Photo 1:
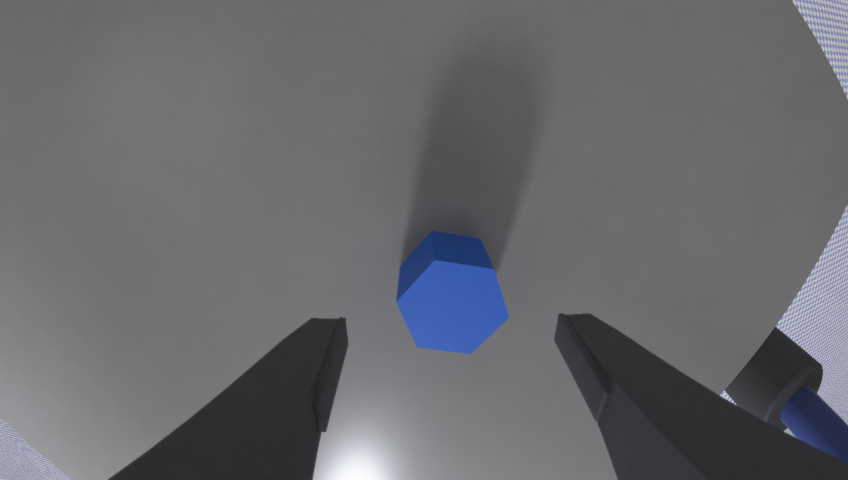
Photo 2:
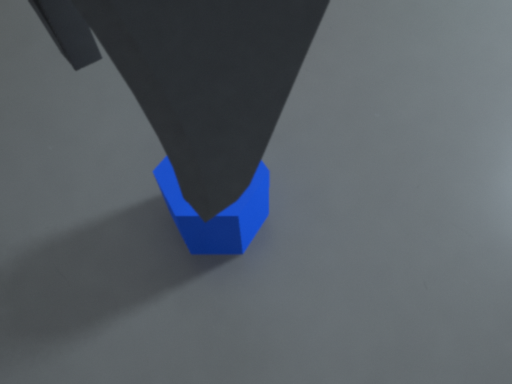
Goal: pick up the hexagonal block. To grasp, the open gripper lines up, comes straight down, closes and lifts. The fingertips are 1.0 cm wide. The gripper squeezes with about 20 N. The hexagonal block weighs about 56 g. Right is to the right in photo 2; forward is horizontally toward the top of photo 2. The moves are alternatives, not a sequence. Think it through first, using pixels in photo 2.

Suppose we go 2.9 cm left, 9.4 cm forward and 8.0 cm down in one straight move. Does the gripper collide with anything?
Path of the gripper's tip: [137, 119] to [153, 97]
Height above the table: 8.9 cm to 0.8 cm
After 8.1 cm, a finger hits the hexagonal block at [178, 146].
Answer: Yes

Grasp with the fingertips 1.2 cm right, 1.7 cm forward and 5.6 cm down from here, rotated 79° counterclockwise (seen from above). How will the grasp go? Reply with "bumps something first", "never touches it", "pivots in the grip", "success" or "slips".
Open fingertips: [140, 209] and [270, 152]
Their height above the table: 3.3 cm
Way in: clear.
The fingers overlap it by 0.5 cm from their tips.
Width at the pads: 4.2 cm
Once gripped, the pads press on it head-on.
Weight: about 56 g
Center of mass: [215, 194], 0.0 cm horizontally from the middle of where it's gripped
The pads can hold that.
Answer: success

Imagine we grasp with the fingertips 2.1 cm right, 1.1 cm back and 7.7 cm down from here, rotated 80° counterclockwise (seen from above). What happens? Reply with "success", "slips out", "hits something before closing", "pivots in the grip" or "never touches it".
Open fingertips: [163, 293] and [289, 228]
Their height above the table: 1.2 cm
Way in: clear.
The fingers overlap it by 2.6 cm from their tips.
They meet a corner or a slope.
That's too steep for friction to hold.
Answer: slips out

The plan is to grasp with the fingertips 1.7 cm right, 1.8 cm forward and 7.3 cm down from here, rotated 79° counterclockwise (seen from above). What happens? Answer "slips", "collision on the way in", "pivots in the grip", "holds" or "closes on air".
Open fingertips: [161, 225] and [279, 171]
Their height above the table: 1.6 cm
Way in: clear.
The fingers overlap it by 2.2 cm from their tips.
Width at the pads: 4.2 cm
Once gripped, the pads press on it head-on.
Weight: about 56 g
Center of mass: [215, 194], 0.1 cm horizontally from the middle of where it's gripped
The pads can hold that.
Answer: holds

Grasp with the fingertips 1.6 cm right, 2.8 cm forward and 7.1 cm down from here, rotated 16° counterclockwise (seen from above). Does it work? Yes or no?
Open fingertips: [173, 150] and [274, 210]
Their height above the table: 1.8 cm
Way in: clear.
The fingers overlap it by 2.0 cm from their tips.
Width at the pads: 4.3 cm
Once gripped, the pads press on it head-on.
Weight: about 56 g
Center of mass: [215, 194], 1.0 cm horizontally from the middle of where it's gripped
The pads can hold that.
Answer: Yes
